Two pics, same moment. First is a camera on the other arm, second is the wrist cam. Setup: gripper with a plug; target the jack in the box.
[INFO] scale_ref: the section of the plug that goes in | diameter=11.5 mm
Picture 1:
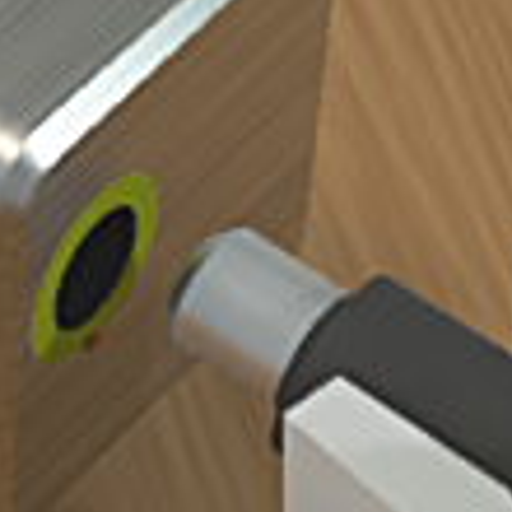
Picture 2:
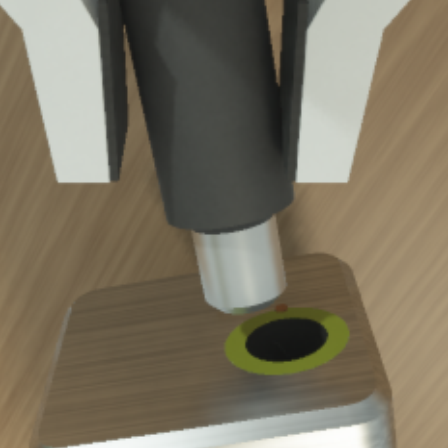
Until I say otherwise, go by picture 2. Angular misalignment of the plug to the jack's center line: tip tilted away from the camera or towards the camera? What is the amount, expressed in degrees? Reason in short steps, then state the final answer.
Tip at (247, 301)
30 mm back along its center line: (207, 86)
If it were straight, that would be at (209, 91)
The difference has a component of 6.6 px away from the camera
At about 2.12 px/mm, that's 6.6 / 2.12 = 3.1 mm
Its rear end leans asin(3.1 / 30) = 6° that way, so its tip points towards the camera
Answer: 6 degrees towards
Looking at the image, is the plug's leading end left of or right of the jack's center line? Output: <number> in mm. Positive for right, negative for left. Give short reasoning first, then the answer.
Tip at (247, 301), jack at (286, 339)
Gap along the axis ≈ 7.1 mm
Pushed straight in, it lands at (255, 344)
Its miss has a component of 31.3 px left
Scale that way ≈ 6.97 px/mm
Offset = 31.3 / 6.97 = 4.5 mm
Answer: -4.5
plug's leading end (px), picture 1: (195, 276)
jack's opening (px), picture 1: (95, 268)
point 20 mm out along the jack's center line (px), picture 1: (291, 378)
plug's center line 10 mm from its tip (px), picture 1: (292, 338)
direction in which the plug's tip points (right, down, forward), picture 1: [-0.80, -0.52, 0.31]
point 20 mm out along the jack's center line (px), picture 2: (265, 212)
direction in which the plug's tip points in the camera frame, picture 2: [0.19, 0.89, 0.41]
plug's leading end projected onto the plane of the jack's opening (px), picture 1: (127, 238)
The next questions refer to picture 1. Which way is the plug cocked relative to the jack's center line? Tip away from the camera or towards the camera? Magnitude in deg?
5 degrees towards
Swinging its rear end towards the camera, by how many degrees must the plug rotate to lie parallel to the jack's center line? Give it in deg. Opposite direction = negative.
5
